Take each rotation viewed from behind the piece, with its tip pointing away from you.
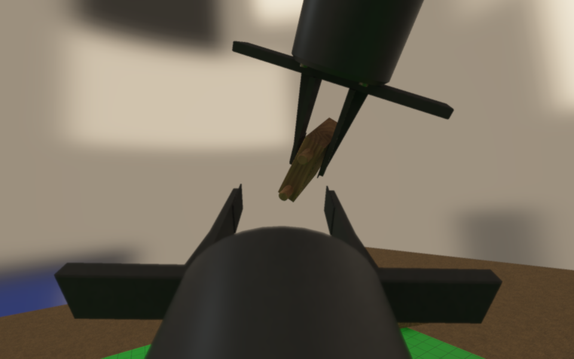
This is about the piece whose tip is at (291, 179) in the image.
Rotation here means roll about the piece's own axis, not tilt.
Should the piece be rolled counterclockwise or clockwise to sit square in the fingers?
Clockwise

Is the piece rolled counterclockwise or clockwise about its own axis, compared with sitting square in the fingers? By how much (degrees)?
Counterclockwise, 11°

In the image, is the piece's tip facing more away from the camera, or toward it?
Toward
